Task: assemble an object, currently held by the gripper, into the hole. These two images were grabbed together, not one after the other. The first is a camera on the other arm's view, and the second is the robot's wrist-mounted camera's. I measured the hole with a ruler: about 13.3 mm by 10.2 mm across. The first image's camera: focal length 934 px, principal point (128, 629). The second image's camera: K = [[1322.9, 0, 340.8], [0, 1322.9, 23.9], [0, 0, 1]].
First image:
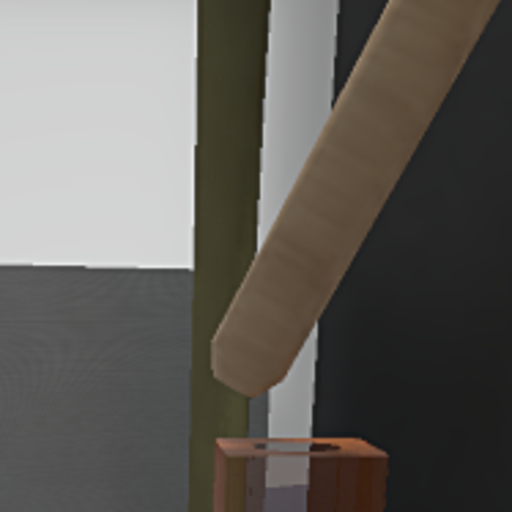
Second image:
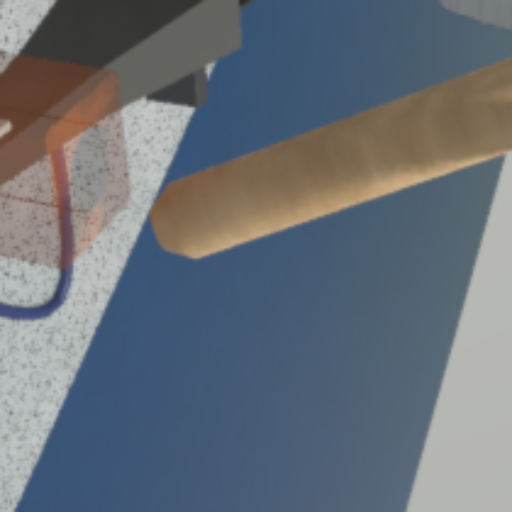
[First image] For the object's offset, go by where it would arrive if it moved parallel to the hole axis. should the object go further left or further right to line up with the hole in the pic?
further right
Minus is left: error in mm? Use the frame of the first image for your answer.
-10 mm
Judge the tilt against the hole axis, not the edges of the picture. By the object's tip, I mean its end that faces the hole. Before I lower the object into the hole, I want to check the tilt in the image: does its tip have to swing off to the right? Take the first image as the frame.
Yes
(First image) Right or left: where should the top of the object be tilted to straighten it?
left
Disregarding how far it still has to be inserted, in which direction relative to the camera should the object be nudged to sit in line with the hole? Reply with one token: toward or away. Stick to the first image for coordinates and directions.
away
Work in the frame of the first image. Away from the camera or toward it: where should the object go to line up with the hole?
Away from it
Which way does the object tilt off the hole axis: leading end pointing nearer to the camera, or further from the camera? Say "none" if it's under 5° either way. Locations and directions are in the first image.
further
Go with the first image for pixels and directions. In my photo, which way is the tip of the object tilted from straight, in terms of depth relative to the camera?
Away from the camera
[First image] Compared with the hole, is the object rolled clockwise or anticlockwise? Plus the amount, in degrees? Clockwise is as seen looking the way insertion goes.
clockwise, 17°
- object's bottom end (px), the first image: (234, 385)
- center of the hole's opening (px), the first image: (296, 446)
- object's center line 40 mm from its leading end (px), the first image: (389, 101)
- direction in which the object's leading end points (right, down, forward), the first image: [-0.44, 0.78, 0.44]
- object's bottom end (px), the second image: (162, 227)
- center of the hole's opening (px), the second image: (91, 168)
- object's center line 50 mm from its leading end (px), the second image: (471, 118)
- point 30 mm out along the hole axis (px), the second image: (282, 206)
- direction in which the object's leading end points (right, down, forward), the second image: [-0.88, 0.35, 0.33]
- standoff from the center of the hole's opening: 9 mm
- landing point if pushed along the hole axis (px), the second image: (107, 216)
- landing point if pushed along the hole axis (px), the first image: (232, 449)
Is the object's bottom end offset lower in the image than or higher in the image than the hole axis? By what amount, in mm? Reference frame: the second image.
lower, 6 mm
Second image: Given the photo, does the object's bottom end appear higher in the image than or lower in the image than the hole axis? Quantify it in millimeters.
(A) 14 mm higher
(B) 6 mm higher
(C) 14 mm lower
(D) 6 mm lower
D
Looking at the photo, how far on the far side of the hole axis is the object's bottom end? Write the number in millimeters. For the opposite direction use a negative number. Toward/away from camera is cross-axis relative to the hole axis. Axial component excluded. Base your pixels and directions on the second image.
8
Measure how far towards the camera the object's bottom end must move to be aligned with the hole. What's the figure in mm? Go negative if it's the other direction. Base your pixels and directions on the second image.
8
